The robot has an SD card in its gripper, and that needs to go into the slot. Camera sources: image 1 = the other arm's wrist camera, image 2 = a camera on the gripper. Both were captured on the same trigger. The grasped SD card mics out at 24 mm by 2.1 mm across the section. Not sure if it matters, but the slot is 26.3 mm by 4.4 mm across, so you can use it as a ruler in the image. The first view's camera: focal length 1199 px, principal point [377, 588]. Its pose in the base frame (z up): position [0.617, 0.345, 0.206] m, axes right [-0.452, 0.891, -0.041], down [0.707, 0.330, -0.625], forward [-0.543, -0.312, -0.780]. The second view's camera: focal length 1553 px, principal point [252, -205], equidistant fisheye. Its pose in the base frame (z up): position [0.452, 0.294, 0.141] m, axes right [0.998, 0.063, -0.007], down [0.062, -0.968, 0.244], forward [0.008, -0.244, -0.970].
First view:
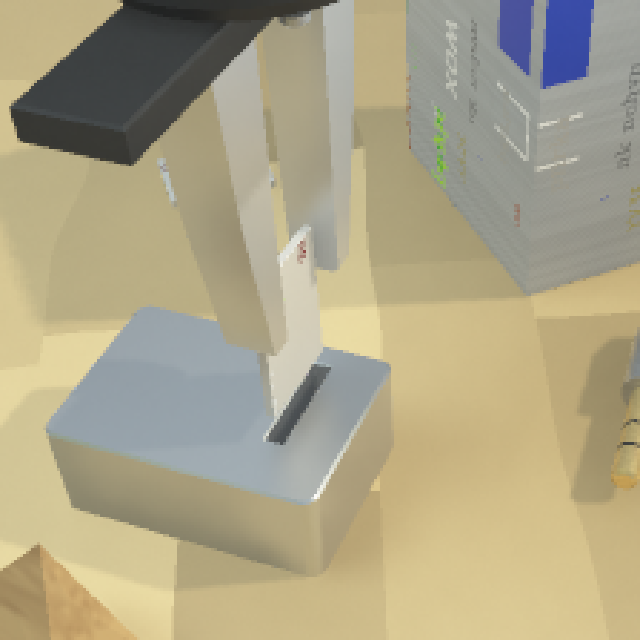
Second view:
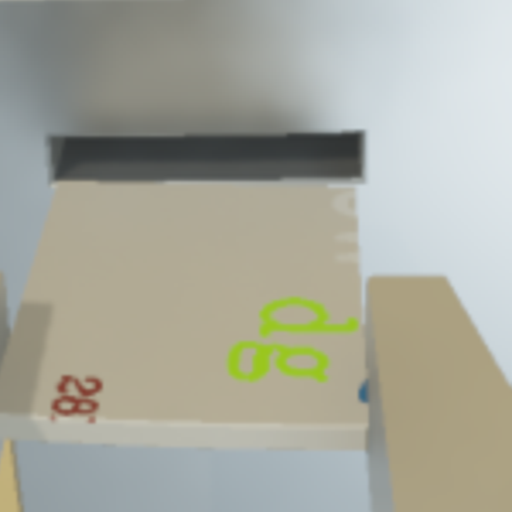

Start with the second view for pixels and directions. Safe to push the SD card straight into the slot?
Yes. It's lined up and straight, so slide it straight in.

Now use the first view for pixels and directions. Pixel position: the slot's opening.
[298, 401]

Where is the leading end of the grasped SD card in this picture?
[295, 383]

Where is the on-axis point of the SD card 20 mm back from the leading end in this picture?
[287, 307]

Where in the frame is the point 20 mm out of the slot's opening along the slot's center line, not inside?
[290, 330]

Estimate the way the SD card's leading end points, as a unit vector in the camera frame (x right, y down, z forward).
[0.03, 0.64, 0.76]

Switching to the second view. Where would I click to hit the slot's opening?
[206, 160]

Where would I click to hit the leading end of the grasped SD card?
[206, 194]

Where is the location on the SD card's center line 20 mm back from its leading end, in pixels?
[189, 332]

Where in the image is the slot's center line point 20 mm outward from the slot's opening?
[196, 286]

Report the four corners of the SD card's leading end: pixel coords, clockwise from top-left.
[58, 179], [355, 185], [355, 207], [59, 201]

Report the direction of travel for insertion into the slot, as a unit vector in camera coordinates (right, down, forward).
[0.01, -0.24, 0.97]

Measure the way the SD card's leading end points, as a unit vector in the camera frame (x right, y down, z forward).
[0.03, -0.25, 0.97]

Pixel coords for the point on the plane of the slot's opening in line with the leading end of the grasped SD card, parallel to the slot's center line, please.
[208, 162]

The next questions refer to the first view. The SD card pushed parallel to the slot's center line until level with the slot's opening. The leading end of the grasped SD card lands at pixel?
[297, 402]

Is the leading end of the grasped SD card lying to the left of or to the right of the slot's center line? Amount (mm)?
0 mm

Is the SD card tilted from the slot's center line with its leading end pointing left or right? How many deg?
1° left
